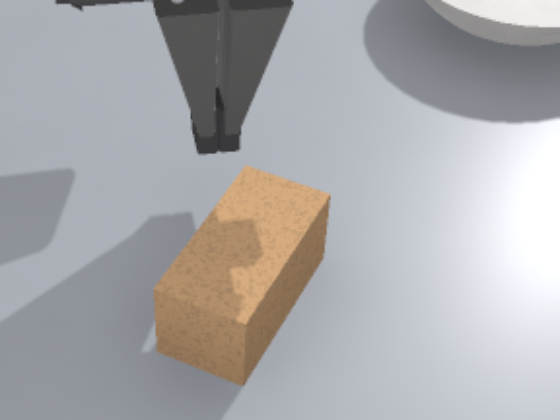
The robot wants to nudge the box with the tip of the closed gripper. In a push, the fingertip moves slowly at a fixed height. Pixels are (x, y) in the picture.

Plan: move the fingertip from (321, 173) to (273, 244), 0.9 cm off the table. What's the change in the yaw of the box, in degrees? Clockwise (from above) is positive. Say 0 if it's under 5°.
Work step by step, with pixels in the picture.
In the picture, it goes mostly down.
The center of mass is at (244, 272). Projected to the push's height, it's at (244, 288).
The push's line passes through the center of mass.
Pushing down, through the center of mass, slides it with almost no turn.
Answer: 0
